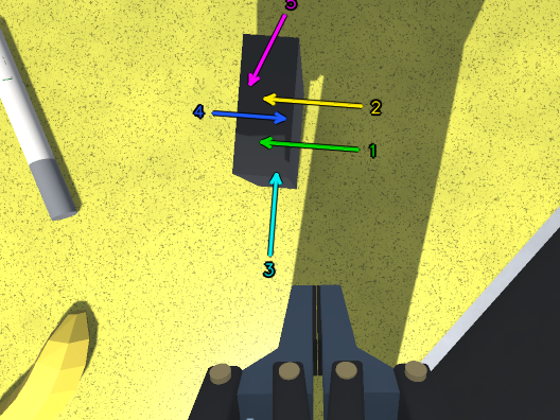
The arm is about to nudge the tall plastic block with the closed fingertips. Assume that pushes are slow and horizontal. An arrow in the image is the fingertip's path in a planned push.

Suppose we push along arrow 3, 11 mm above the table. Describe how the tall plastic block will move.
It slides along with almost no turn.

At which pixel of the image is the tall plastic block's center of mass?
[275, 126]

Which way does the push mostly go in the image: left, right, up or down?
up

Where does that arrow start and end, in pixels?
From [270, 254] to [276, 174]
